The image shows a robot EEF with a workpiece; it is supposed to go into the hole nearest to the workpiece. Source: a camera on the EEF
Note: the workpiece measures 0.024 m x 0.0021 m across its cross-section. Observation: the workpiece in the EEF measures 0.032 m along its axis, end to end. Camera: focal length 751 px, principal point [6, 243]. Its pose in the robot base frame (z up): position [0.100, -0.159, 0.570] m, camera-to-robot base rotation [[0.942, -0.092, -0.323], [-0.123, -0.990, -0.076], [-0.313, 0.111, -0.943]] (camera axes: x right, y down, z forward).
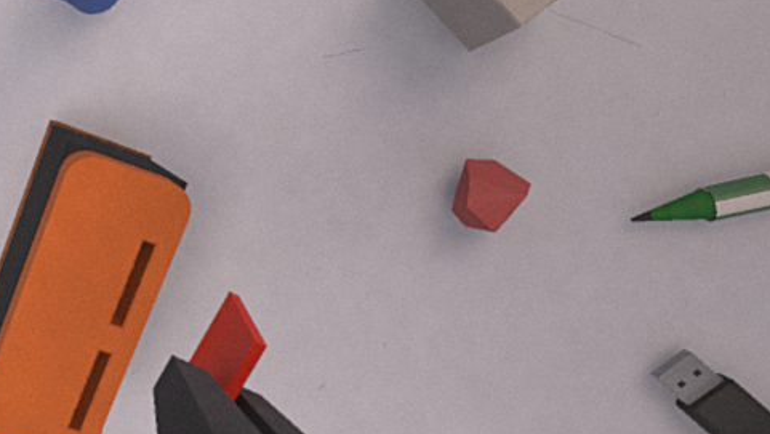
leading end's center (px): [203, 346]
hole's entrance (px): [132, 285]
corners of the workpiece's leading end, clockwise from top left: [229, 290], [239, 295], [179, 399], [169, 394]
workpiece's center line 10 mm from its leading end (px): [208, 362]
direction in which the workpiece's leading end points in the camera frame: [0.17, -0.17, 0.97]
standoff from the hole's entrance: 62.9 mm
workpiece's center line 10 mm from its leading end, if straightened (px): [218, 366]
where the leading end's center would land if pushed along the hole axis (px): [142, 262]

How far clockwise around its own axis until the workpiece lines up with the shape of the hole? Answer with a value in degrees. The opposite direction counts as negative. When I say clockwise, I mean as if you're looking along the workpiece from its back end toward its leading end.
-6

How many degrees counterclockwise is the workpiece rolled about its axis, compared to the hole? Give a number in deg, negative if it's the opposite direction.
-6

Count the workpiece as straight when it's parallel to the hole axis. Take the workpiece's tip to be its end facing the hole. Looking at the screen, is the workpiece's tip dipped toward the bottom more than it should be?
Yes

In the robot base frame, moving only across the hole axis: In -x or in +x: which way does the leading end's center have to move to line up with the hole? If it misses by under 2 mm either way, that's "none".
-x

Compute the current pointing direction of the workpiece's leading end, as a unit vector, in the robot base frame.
[-0.14, 0.08, -0.99]

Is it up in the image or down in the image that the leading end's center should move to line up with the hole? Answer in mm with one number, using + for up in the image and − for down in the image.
-6.6

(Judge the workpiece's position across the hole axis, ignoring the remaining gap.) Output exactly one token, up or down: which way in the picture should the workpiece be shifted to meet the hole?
down

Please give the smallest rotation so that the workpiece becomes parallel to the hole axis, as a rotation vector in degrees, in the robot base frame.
[5, 10, 0]

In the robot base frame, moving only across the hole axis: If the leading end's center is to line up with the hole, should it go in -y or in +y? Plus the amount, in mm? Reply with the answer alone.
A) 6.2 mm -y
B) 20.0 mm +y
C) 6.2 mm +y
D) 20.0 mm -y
A

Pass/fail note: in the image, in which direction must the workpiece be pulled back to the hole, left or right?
Left

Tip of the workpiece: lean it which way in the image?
Left

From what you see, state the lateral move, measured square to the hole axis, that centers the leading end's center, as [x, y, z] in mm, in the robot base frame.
[-3.3, -6.2, 0.0]
